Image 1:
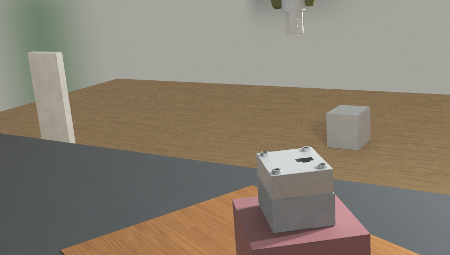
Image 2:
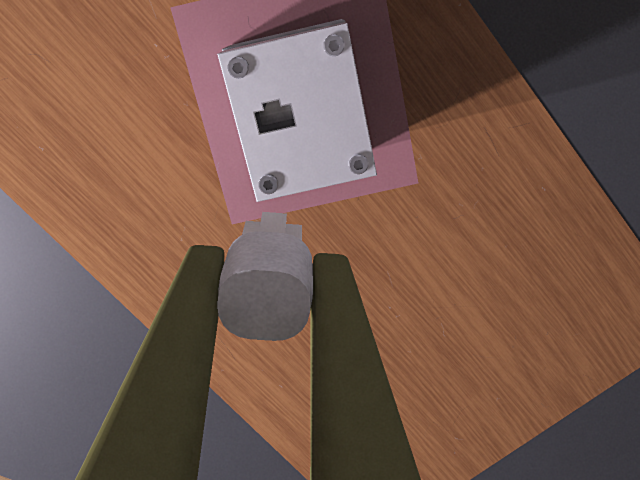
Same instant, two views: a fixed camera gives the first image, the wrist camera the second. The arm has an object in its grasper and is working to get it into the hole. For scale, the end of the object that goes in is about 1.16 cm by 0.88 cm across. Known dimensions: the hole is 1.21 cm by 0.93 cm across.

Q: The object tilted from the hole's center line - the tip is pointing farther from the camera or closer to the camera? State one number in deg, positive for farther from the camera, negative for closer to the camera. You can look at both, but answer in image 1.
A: 0
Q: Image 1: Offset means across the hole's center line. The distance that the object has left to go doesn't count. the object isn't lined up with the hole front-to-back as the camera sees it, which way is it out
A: back, away from the camera
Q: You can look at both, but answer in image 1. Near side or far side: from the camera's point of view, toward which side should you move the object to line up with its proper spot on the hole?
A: Near side
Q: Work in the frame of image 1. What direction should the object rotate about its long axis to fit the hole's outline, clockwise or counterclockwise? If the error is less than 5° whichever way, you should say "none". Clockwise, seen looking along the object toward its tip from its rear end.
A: counterclockwise
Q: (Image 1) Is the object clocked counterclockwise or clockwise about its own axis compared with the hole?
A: clockwise
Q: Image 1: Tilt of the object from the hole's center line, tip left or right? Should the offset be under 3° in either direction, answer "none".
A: none
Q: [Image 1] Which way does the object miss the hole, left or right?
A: left
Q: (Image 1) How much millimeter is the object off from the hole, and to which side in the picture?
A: 3 mm to the left
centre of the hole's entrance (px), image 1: [304, 159]
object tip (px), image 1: [294, 33]
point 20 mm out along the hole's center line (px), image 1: [303, 132]
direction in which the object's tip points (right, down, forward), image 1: [0.07, 0.96, 0.26]
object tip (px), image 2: [273, 237]
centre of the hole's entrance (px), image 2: [274, 119]
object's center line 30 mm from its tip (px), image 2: [265, 298]
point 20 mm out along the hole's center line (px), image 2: [272, 130]
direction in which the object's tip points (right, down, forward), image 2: [-0.02, -0.34, 0.94]
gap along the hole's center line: 86 mm
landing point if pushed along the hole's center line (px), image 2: [284, 150]
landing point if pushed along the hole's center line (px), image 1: [299, 155]
